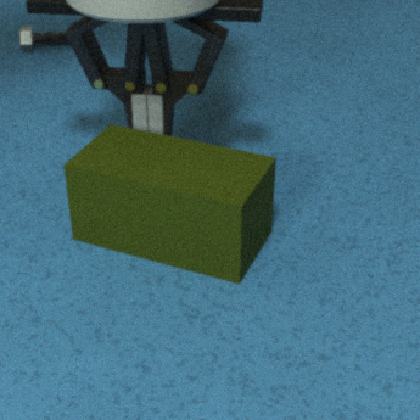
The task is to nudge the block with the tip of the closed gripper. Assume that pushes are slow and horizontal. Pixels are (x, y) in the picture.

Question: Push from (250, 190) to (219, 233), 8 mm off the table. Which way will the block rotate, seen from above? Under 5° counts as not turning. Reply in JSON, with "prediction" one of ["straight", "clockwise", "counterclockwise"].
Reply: {"prediction": "clockwise"}

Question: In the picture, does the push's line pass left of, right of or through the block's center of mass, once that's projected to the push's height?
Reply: Right of it

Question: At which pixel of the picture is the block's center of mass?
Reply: (171, 199)

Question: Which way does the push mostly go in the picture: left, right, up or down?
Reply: down
